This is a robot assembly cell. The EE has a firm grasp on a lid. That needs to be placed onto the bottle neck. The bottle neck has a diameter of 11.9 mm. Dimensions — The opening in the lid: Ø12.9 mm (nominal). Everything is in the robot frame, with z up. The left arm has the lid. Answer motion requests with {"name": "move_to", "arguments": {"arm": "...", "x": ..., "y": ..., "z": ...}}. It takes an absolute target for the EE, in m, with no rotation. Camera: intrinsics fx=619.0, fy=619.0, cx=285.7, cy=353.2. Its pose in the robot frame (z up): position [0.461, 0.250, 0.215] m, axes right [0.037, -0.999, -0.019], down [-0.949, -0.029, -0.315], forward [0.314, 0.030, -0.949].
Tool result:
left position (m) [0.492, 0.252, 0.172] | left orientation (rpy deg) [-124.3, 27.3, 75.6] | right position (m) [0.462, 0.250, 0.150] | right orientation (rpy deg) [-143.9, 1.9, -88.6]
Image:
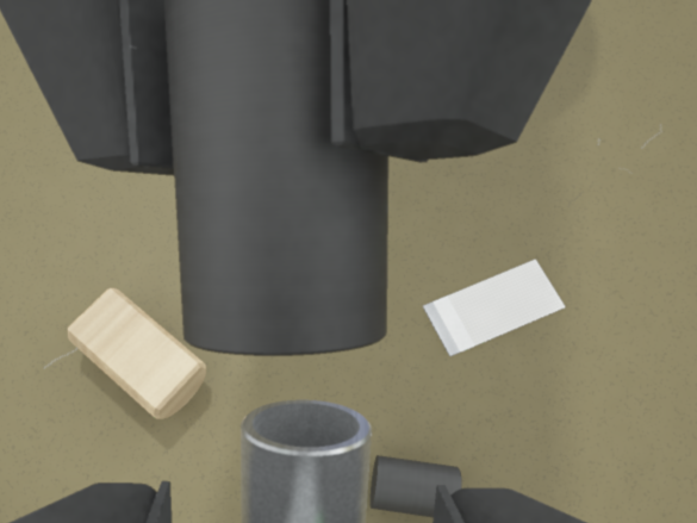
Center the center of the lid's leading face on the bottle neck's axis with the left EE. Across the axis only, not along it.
{"name": "move_to", "arguments": {"arm": "left", "x": 0.492, "y": 0.250, "z": 0.172}}

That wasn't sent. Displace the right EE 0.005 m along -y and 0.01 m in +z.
{"name": "move_to", "arguments": {"arm": "right", "x": 0.462, "y": 0.245, "z": 0.160}}
